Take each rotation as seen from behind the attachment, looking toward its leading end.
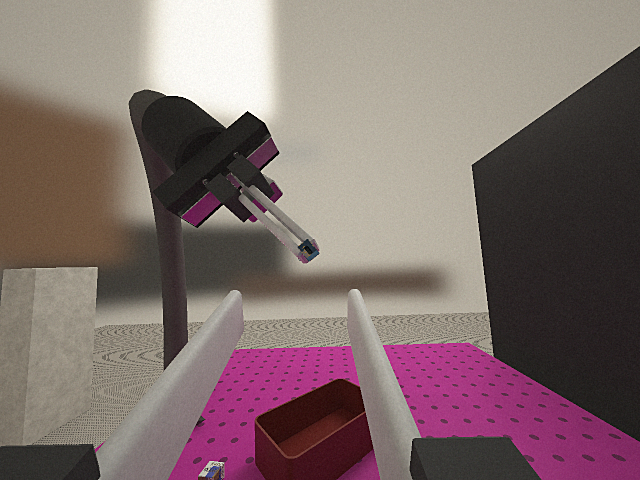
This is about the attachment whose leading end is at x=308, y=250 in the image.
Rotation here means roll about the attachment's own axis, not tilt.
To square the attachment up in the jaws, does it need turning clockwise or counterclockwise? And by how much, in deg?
Clockwise, 7 deg
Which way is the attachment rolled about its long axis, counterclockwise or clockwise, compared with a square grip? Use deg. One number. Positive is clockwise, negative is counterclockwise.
-7
